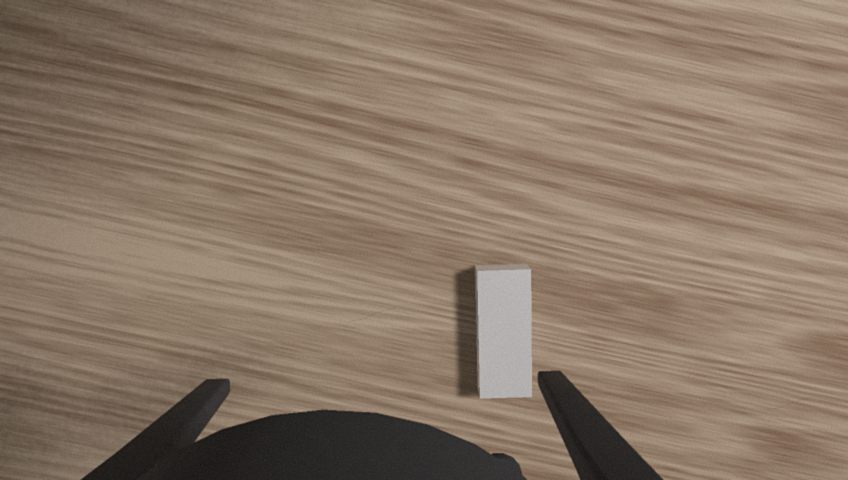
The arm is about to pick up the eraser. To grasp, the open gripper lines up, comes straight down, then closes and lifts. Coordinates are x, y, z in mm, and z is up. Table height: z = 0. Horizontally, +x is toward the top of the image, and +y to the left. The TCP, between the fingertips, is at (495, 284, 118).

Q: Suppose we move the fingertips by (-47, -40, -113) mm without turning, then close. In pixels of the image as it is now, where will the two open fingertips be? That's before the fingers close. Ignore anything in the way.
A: (414, 390) and (583, 386)

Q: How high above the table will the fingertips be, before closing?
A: 5 mm

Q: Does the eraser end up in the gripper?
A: Yes

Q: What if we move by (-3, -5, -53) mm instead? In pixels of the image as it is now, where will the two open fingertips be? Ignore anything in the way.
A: (298, 329) and (525, 323)

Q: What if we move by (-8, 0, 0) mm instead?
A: (231, 418) and (536, 411)

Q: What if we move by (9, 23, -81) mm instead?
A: (229, 273) and (429, 268)

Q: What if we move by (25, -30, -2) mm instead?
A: (363, 272) and (675, 264)

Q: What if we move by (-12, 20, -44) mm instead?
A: (206, 367) and (441, 361)
